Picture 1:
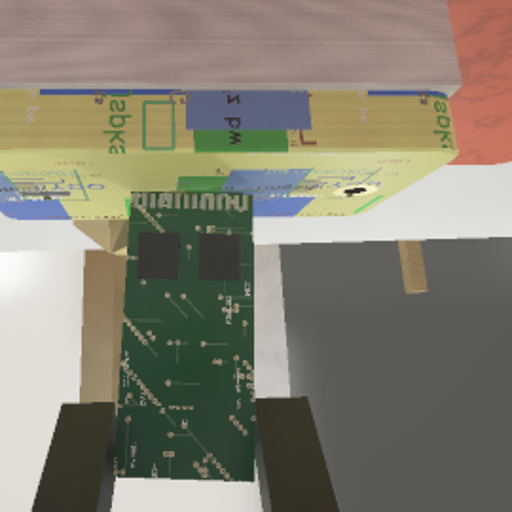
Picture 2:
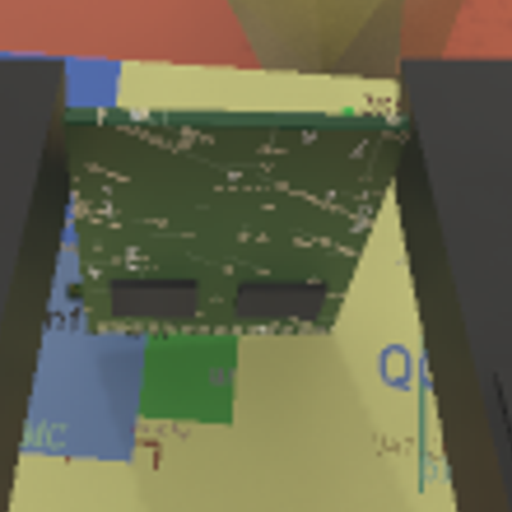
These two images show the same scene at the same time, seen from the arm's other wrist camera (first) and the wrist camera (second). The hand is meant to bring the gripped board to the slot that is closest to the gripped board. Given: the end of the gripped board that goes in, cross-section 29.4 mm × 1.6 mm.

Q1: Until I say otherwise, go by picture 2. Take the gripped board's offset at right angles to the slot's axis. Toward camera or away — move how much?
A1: 3.9 mm away from the camera.

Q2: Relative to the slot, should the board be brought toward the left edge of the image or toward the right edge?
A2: It should be brought toward the left edge.

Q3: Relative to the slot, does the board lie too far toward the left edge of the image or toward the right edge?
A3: It lies too far toward the right edge.

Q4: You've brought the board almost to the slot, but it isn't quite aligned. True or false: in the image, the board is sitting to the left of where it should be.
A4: False

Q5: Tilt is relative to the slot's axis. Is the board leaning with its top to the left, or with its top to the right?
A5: Top to the right

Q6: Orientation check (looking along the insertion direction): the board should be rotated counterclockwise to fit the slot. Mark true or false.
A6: False

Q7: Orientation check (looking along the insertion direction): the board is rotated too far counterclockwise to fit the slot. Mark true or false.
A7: True
